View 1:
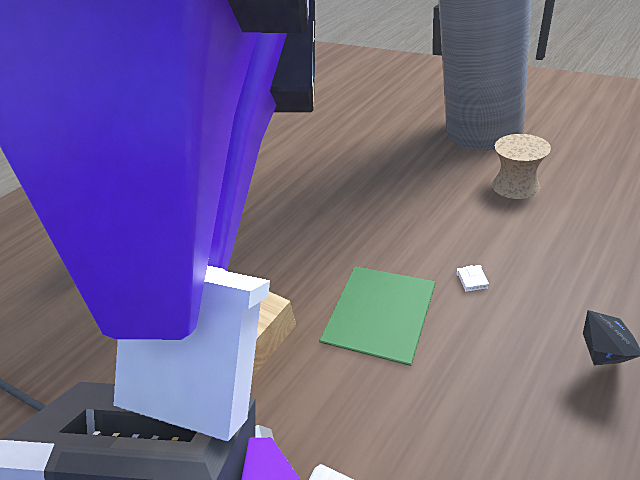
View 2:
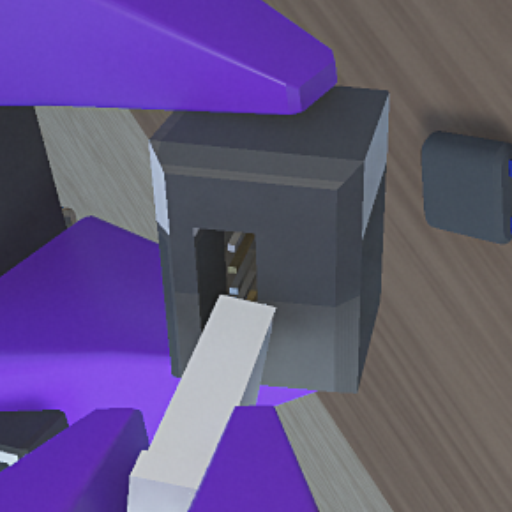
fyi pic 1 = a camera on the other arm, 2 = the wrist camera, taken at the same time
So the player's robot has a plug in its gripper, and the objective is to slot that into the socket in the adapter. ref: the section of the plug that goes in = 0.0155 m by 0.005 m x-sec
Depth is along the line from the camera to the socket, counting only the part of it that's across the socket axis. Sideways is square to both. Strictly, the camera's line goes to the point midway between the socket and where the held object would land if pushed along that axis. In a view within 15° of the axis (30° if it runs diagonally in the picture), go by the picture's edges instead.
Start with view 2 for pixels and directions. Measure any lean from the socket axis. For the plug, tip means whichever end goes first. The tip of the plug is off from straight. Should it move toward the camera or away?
away
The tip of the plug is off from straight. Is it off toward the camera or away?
toward
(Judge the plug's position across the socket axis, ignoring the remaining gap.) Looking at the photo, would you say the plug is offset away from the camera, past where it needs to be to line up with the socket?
Yes
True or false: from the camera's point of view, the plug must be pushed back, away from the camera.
False
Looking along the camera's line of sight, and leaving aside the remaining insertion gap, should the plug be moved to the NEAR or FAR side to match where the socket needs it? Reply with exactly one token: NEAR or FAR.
NEAR
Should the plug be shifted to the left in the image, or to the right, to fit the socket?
It should be shifted to the left.
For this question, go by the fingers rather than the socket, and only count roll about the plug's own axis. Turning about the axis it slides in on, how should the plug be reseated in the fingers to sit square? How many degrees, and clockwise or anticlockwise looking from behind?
16 degrees anticlockwise
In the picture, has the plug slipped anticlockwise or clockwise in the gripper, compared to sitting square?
clockwise
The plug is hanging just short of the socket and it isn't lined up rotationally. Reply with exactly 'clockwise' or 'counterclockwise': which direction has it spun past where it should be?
clockwise
